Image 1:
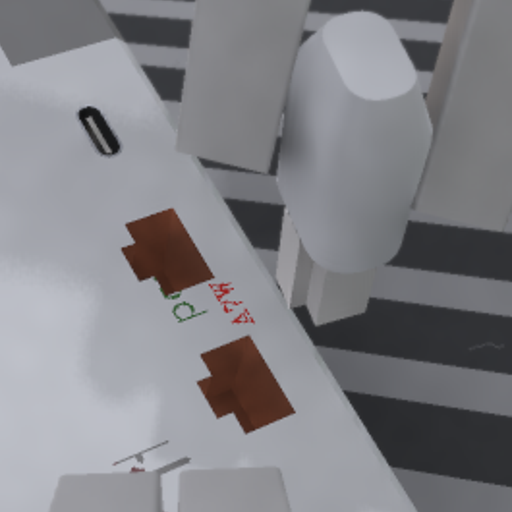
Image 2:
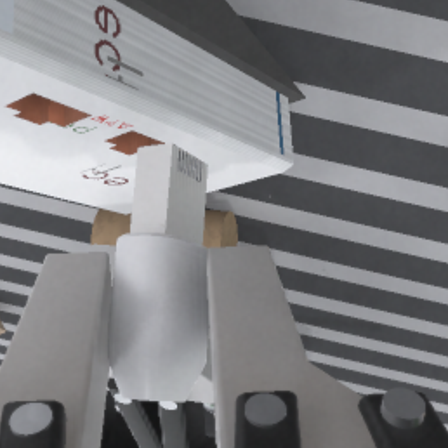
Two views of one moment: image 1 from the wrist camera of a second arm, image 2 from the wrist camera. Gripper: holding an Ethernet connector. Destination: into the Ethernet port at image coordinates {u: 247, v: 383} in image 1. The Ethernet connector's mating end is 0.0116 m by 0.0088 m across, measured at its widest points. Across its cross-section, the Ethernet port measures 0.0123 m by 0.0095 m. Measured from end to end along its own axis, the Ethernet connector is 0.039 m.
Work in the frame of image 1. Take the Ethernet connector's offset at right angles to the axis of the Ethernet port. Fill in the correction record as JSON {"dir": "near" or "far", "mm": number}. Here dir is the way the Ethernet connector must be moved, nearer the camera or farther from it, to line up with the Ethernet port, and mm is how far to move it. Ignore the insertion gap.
{"dir": "near", "mm": 13.5}

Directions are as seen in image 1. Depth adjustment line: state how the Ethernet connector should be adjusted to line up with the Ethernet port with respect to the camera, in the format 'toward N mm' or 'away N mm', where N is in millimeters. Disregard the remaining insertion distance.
toward 13.5 mm

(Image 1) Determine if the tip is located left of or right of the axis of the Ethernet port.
Right

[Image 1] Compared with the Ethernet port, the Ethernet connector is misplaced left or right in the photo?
Right

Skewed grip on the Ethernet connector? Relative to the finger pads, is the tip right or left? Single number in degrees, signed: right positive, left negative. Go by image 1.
6

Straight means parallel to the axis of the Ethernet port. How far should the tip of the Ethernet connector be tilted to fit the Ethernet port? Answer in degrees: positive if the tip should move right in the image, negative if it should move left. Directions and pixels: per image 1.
-6°

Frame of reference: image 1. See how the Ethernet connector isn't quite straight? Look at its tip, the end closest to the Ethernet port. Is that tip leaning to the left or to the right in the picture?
Right

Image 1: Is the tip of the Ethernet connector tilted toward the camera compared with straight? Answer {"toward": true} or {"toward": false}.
{"toward": false}

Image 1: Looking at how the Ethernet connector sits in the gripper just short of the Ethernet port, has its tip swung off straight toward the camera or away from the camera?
Its tip has swung 2° away from the camera.

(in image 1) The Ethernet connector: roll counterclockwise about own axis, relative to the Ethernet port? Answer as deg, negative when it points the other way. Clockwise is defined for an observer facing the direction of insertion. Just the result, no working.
-9

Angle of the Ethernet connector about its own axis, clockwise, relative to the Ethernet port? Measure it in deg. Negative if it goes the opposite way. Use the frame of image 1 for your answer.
9
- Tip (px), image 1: [323, 282]
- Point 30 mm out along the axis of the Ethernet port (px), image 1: [294, 245]
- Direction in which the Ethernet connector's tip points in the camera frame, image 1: [-0.04, 0.45, 0.89]
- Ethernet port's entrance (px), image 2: [141, 144]
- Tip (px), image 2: [174, 155]
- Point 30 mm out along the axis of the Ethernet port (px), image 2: [144, 304]
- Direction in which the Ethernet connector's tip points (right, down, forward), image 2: [0.07, -0.97, 0.24]
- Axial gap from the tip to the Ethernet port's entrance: 7.0 mm
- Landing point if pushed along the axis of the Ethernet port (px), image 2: [172, 116]
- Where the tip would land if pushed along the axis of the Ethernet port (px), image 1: [311, 311]

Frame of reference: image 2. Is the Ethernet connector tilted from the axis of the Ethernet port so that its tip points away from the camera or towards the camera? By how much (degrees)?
2° towards
